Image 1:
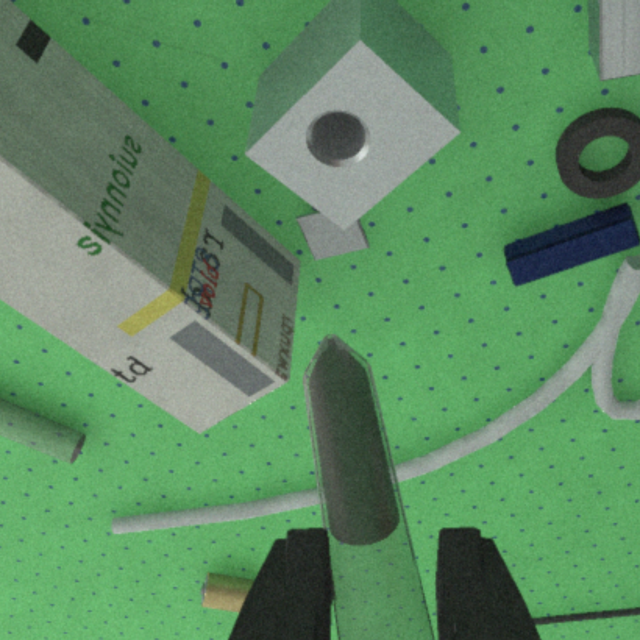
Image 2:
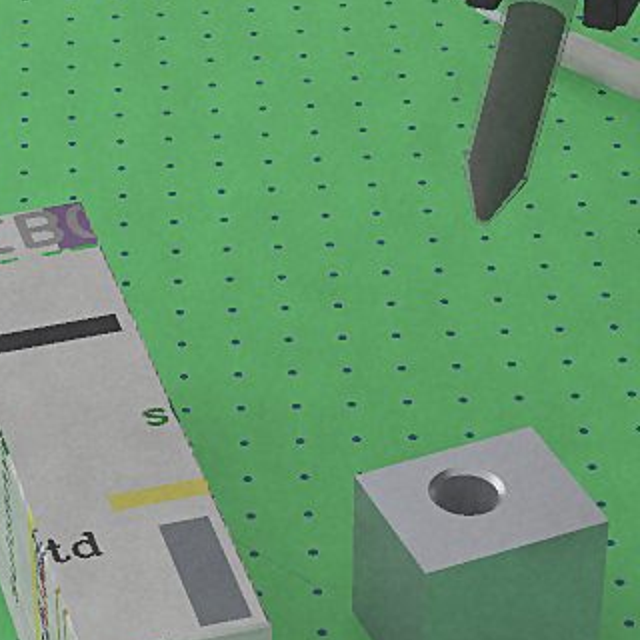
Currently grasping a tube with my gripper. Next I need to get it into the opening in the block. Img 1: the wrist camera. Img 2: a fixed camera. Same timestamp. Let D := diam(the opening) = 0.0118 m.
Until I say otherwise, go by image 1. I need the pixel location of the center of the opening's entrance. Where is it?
[338, 139]
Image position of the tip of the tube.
[330, 340]
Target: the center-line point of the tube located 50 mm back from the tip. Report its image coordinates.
[374, 577]
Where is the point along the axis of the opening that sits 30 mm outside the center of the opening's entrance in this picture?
[333, 224]
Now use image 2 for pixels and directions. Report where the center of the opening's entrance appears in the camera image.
[466, 490]
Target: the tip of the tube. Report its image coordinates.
[482, 221]
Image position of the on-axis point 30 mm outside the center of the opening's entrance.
[472, 363]
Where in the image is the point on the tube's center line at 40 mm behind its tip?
[536, 19]
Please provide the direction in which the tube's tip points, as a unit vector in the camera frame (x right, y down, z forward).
[-0.10, 0.82, 0.57]
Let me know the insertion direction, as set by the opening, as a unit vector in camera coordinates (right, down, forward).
[0.09, 0.80, 0.59]
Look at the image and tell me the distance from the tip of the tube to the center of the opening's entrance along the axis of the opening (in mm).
62 mm
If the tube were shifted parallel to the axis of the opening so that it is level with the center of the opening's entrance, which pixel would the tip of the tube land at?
[469, 493]
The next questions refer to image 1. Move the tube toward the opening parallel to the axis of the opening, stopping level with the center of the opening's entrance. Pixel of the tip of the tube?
[341, 141]
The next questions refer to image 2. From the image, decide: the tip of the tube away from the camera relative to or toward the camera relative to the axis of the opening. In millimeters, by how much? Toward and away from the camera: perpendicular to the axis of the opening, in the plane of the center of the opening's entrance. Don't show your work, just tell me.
toward, 1 mm
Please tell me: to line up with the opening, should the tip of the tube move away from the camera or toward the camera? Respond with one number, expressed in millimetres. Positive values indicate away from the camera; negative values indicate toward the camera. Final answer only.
1
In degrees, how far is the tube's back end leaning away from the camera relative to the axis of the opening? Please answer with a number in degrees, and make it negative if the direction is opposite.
4
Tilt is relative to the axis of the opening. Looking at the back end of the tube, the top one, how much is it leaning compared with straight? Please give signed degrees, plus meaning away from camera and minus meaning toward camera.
+4°
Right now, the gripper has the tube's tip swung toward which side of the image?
Left
